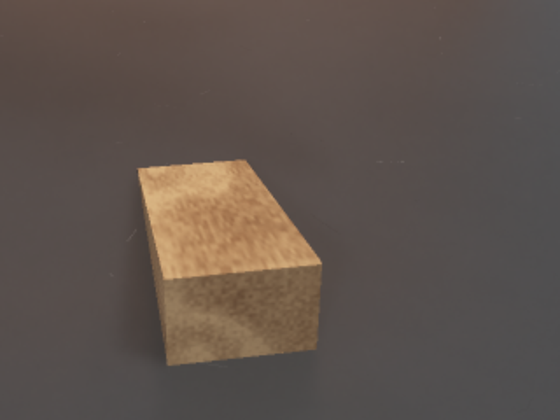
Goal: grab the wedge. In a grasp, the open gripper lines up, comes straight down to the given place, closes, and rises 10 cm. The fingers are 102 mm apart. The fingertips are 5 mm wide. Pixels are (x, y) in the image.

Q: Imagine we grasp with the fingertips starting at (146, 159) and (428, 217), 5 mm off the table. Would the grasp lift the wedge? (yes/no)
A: no
